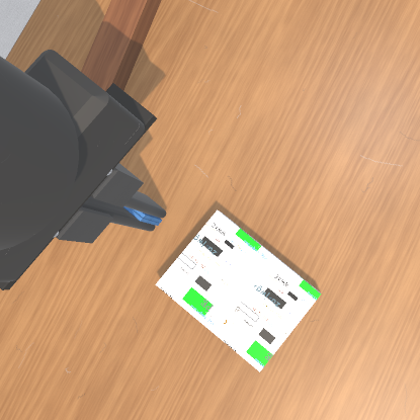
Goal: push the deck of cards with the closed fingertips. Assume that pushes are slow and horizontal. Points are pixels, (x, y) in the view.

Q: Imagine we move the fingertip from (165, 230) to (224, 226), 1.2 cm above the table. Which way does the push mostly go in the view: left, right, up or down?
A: right

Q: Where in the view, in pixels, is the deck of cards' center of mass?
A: (240, 288)

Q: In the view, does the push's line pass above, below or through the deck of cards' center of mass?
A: Above it

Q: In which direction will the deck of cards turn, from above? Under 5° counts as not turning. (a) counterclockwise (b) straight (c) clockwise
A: c
